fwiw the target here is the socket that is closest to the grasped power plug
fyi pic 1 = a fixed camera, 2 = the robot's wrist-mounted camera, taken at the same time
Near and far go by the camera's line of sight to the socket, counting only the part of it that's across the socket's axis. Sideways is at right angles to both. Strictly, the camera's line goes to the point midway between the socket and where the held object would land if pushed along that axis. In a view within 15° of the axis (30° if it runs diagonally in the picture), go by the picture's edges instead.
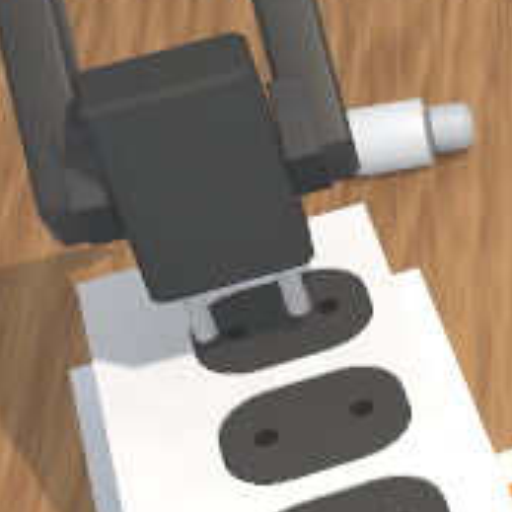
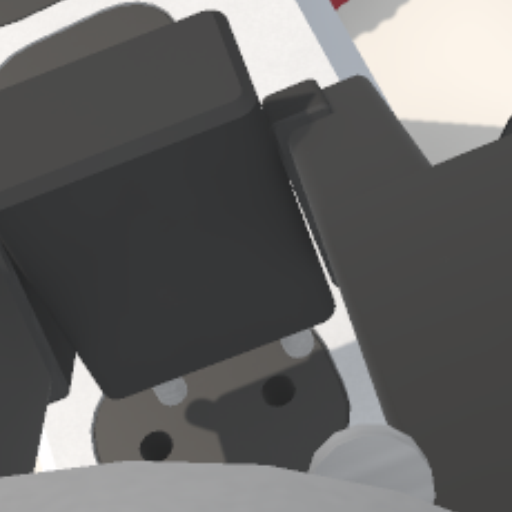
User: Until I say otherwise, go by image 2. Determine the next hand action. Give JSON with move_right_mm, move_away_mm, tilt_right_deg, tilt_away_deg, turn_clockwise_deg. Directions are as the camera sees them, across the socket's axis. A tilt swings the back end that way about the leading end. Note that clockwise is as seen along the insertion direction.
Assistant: {"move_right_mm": -5.9, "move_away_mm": -2.9, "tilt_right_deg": -2, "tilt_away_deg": 1, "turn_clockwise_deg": -4}
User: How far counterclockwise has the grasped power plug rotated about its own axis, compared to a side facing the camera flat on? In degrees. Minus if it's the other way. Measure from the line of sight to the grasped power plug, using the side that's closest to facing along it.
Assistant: -8
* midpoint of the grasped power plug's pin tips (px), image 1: [253, 323]
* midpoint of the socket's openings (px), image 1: [281, 319]
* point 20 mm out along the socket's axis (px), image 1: [257, 241]
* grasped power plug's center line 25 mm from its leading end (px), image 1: [217, 224]
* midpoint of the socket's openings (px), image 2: [217, 418]
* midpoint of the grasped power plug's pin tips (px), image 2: [236, 369]
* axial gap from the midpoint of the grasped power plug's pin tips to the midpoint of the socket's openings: 3.7 mm
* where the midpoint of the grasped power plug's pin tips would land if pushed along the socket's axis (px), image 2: [243, 382]
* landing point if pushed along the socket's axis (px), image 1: [258, 337]
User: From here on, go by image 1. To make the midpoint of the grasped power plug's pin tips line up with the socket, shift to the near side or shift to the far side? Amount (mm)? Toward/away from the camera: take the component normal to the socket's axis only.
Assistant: 3.7 mm to the far side
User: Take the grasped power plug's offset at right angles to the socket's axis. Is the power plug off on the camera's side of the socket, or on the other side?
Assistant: the camera's side
